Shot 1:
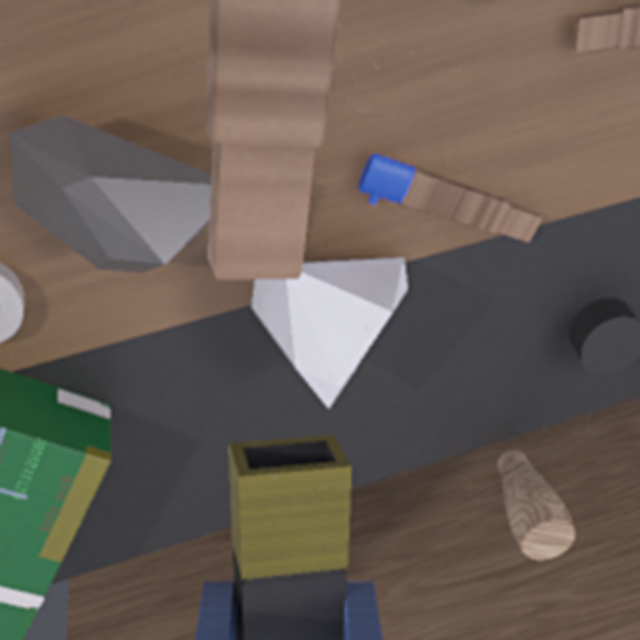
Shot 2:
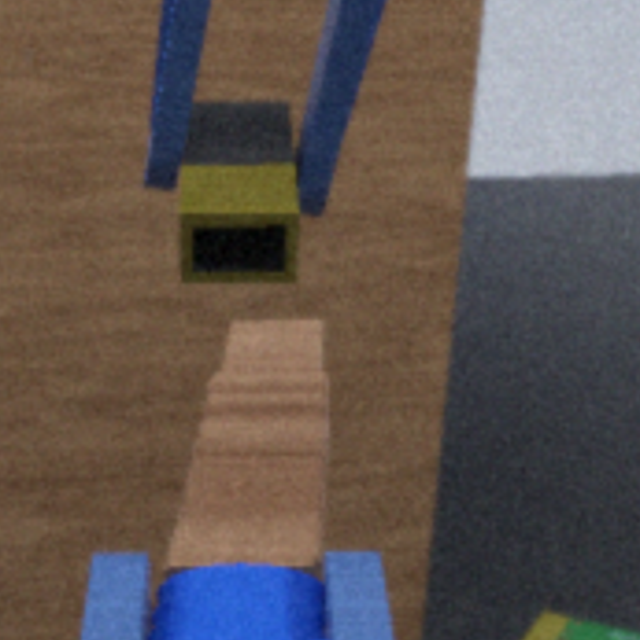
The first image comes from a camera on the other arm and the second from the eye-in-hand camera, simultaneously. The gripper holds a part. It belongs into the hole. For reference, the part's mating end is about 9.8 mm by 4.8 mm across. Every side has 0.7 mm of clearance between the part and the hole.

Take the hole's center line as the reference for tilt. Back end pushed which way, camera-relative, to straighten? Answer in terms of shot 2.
Away from the camera.

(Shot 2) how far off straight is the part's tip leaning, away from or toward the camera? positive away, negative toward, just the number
+5°

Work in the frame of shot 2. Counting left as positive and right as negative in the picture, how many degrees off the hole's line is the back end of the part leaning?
4°

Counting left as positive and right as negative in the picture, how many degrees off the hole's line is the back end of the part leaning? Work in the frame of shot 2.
4°

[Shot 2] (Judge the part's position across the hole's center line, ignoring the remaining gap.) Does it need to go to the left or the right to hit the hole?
left
